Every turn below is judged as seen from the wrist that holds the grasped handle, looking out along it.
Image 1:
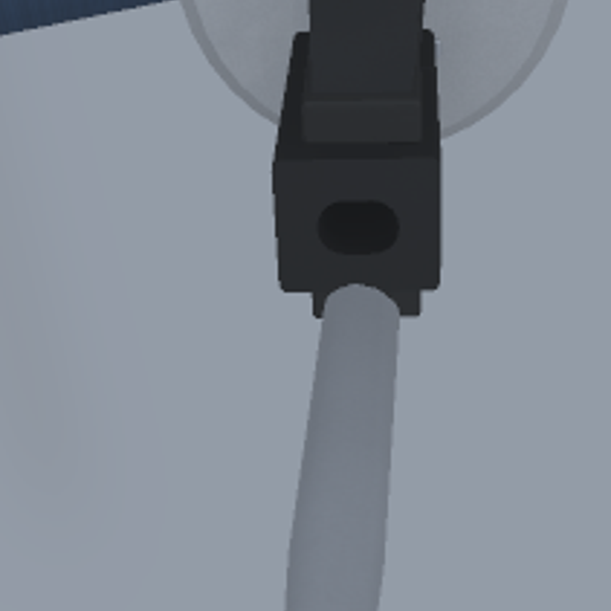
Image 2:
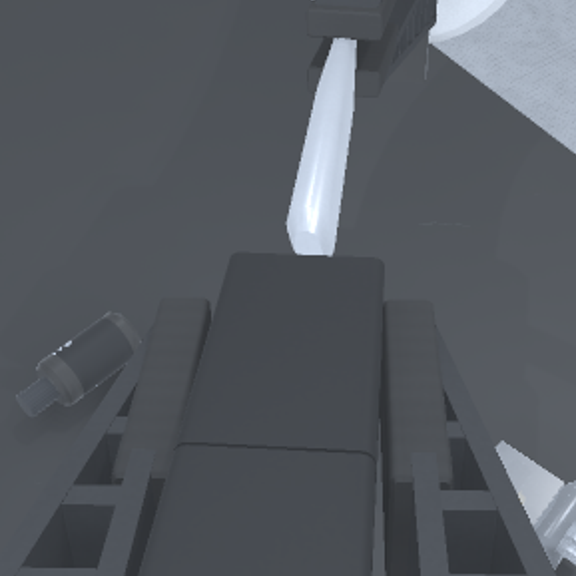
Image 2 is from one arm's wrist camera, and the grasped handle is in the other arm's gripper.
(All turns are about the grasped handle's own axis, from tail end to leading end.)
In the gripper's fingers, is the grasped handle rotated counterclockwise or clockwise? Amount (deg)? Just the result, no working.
14° clockwise
